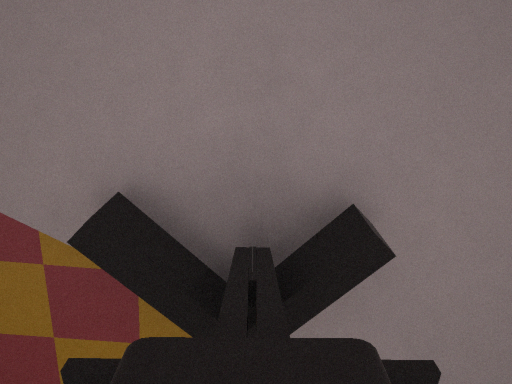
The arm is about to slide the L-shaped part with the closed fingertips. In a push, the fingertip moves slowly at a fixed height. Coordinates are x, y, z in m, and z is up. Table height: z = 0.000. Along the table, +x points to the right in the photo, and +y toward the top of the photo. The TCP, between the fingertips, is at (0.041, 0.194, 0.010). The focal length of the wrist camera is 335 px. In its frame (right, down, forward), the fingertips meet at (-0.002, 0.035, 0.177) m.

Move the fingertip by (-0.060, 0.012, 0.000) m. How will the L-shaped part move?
It slides, and turns counterclockwise by about 10° (seen from above).
